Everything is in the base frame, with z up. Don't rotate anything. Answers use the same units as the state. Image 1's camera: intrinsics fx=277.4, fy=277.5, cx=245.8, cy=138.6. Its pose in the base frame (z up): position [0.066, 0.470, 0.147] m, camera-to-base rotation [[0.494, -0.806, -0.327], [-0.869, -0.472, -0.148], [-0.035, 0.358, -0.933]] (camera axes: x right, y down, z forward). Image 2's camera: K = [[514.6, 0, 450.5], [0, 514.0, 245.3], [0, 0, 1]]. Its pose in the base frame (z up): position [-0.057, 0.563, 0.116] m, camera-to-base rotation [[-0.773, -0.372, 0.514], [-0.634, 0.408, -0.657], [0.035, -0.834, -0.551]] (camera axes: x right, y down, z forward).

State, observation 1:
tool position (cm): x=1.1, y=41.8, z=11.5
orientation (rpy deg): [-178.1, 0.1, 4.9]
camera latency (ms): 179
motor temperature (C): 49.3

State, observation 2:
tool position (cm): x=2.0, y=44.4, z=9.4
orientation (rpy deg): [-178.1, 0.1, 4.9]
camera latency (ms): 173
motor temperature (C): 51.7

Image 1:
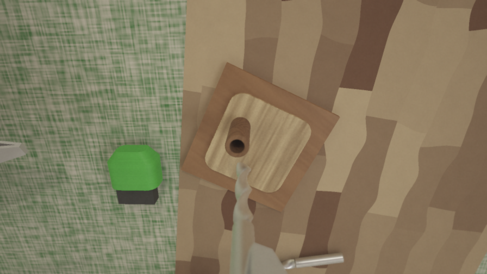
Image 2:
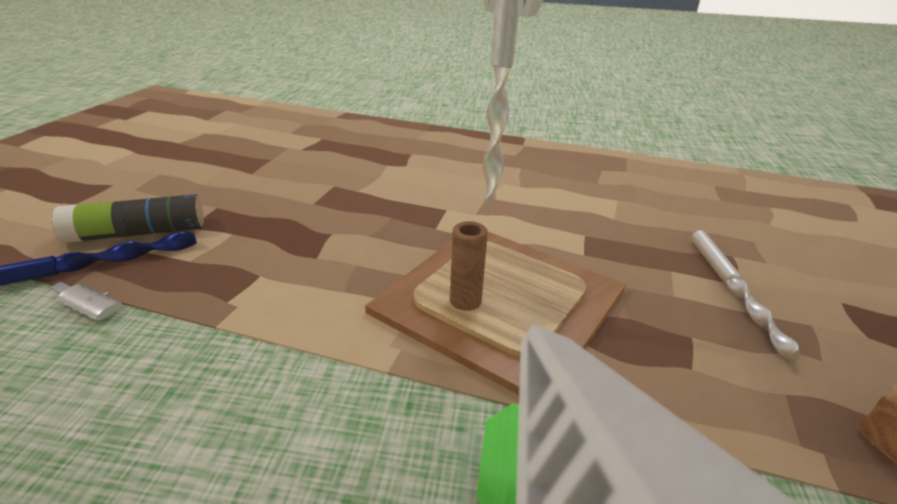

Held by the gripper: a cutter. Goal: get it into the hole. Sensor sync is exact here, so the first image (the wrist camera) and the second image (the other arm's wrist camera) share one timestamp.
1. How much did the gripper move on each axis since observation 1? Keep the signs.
x=0.9, y=2.6, z=-2.1
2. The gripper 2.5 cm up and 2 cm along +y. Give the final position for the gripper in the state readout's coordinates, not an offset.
x=2.0, y=46.4, z=11.9
